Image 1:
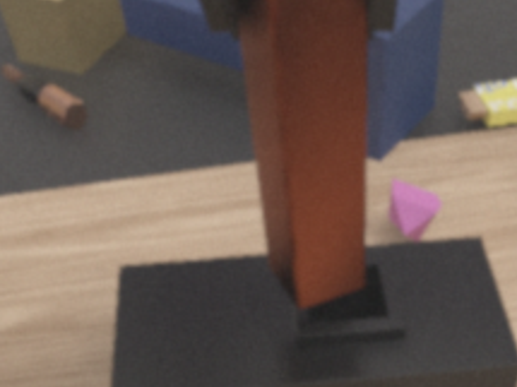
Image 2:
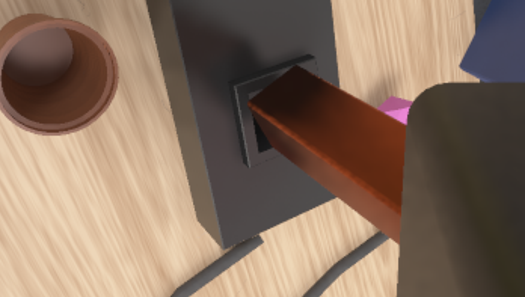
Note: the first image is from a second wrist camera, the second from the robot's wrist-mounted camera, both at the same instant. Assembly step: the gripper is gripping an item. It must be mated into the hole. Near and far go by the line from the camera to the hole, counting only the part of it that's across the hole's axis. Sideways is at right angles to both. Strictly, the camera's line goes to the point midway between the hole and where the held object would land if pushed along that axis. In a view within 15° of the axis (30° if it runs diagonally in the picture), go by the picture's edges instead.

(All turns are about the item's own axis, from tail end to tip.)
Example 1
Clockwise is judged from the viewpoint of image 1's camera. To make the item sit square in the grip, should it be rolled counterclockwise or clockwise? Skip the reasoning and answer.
clockwise
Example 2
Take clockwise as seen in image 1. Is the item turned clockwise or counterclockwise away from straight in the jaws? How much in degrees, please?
counterclockwise, 27 degrees
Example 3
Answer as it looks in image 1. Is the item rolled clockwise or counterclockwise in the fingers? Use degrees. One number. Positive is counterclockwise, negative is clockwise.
+27
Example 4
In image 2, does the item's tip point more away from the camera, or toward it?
away
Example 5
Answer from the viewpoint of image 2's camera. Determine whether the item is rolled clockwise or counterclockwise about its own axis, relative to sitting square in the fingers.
counterclockwise
